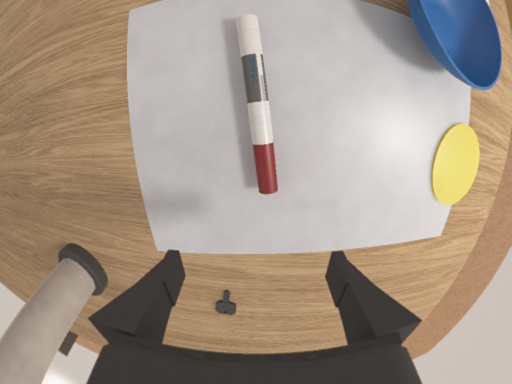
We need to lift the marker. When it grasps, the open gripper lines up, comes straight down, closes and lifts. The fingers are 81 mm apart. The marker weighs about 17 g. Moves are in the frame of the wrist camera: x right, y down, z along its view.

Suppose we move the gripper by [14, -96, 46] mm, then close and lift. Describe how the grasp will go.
It's held firmly, and lifts cleanly.

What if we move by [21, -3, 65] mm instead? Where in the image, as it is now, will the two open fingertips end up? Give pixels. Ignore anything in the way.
[232, 236] and [326, 235]

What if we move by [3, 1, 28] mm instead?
[201, 252] and [319, 252]

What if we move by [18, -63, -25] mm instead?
[202, 135] and [382, 142]

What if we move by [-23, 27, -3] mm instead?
[150, 301] and [285, 310]
